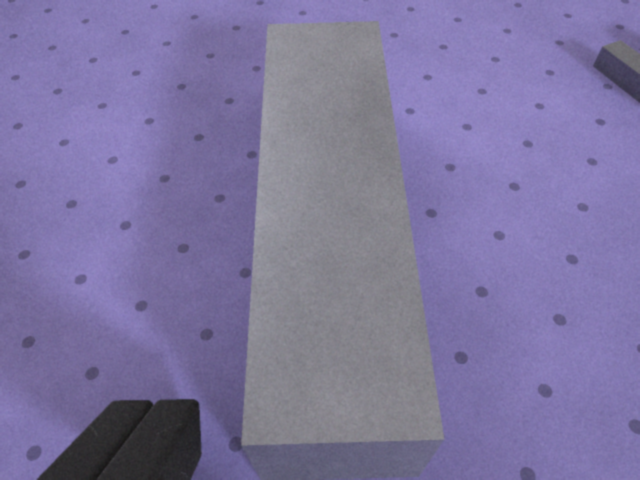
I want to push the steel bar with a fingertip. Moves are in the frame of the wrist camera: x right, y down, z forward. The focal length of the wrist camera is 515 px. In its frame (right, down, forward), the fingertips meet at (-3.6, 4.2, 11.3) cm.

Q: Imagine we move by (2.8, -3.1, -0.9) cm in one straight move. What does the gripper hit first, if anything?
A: The steel bar
